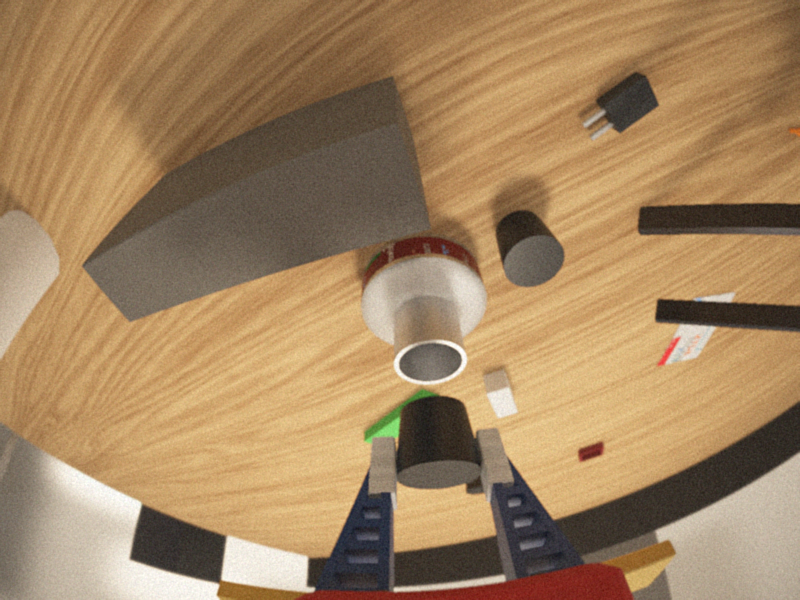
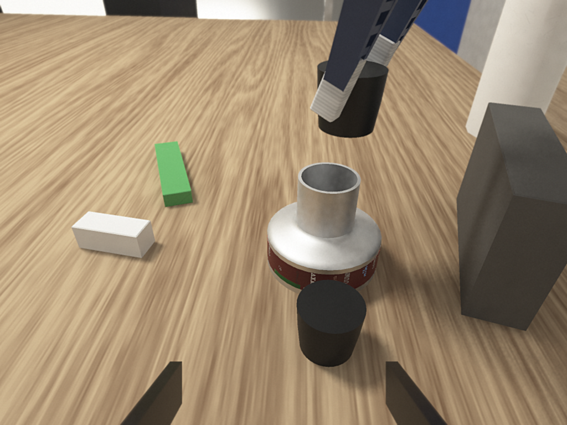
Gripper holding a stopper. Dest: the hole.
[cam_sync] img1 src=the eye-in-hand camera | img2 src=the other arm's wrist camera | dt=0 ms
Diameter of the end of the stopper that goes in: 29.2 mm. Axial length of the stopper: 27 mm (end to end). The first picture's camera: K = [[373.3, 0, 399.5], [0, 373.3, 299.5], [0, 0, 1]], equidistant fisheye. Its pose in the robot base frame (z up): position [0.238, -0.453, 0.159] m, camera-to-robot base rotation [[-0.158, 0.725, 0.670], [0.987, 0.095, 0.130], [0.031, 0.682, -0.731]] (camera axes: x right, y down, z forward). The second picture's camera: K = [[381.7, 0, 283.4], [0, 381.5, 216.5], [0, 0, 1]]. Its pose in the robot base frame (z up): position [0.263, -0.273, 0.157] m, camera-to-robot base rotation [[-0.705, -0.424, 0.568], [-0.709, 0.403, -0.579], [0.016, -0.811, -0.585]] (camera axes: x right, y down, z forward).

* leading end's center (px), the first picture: [433, 413]
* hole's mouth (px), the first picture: [430, 363]
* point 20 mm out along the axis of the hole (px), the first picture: [434, 401]
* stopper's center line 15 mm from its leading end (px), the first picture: [436, 447]
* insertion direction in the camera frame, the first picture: [-0.03, -0.68, 0.73]
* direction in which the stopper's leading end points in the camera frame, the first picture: [-0.03, -0.68, 0.73]
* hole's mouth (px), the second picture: [329, 177]
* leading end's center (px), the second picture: [345, 126]
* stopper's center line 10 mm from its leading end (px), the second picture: [348, 106]
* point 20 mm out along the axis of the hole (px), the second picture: [332, 141]
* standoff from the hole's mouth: 28.8 mm
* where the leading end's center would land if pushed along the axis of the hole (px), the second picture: [339, 178]
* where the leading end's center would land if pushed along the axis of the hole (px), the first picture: [427, 356]

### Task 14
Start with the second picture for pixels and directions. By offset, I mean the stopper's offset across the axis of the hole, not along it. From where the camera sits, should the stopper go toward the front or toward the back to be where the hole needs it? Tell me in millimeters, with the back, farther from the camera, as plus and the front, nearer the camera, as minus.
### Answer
+0.9 mm

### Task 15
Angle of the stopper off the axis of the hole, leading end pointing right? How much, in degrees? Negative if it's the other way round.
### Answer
0
